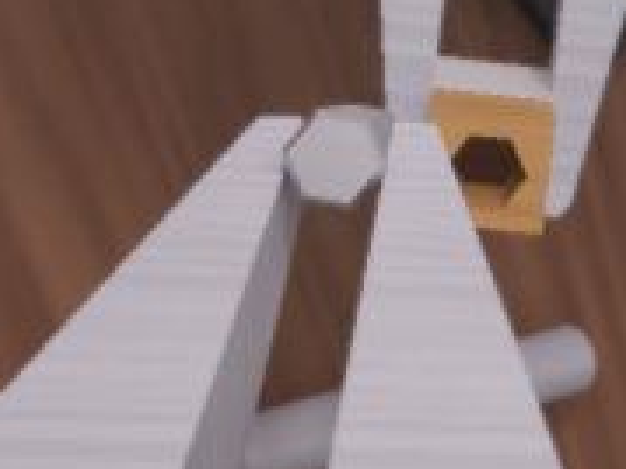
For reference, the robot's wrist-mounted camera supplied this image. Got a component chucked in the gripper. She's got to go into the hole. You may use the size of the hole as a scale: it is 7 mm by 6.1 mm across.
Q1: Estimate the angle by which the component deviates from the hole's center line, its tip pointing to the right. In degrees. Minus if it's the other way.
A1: -1
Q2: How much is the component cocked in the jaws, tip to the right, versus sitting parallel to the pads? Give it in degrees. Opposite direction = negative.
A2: -1
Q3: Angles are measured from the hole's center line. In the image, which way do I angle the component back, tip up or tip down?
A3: Tip up
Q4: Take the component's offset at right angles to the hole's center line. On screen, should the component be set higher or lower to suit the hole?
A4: lower
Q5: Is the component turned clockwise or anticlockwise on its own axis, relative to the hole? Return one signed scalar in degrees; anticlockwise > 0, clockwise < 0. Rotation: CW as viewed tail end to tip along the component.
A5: -4
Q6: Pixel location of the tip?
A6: (366, 142)
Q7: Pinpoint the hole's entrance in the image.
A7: (486, 171)
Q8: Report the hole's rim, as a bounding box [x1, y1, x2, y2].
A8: [446, 134, 525, 208]
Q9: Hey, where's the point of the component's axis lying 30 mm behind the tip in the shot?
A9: (343, 154)
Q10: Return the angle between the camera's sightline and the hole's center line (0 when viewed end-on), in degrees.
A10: 14°
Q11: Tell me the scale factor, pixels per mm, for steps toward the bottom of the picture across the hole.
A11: 11.6
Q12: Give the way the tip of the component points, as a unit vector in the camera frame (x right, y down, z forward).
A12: [-0.07, -0.05, 1.00]
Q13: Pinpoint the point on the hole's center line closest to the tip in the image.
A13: (485, 173)
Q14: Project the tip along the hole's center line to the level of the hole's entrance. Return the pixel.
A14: (367, 140)
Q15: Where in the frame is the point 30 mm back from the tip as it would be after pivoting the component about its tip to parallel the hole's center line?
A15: (338, 242)
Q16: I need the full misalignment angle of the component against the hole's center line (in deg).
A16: 11°
